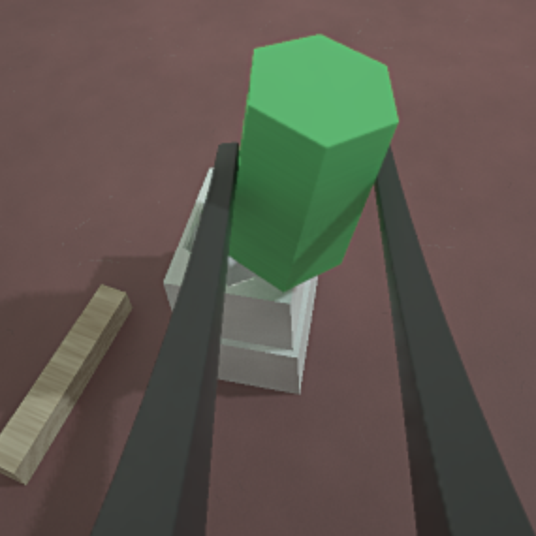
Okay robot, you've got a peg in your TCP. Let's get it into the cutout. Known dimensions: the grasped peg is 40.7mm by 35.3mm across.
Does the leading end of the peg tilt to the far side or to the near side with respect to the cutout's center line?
far side
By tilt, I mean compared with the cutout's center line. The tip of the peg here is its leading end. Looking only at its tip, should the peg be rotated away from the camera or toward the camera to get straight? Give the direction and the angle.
Toward the camera, 3.0°
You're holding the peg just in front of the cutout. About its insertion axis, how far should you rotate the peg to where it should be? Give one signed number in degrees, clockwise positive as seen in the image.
+10.5°
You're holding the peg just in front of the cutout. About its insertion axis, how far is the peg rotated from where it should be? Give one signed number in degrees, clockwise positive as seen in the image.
-10.5°
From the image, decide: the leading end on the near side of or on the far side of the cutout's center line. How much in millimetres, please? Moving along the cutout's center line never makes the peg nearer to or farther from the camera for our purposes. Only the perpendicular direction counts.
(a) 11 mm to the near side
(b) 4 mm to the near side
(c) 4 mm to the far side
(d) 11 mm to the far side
a
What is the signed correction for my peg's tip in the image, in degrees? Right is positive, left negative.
10.2°
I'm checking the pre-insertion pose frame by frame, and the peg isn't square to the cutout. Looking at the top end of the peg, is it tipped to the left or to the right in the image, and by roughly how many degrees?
To the right, about 10.2°
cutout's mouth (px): [245, 227]
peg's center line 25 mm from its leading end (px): [297, 180]
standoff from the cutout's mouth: 12 mm
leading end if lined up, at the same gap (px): [242, 206]
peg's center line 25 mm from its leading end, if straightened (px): [281, 177]
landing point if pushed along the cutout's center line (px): [286, 250]
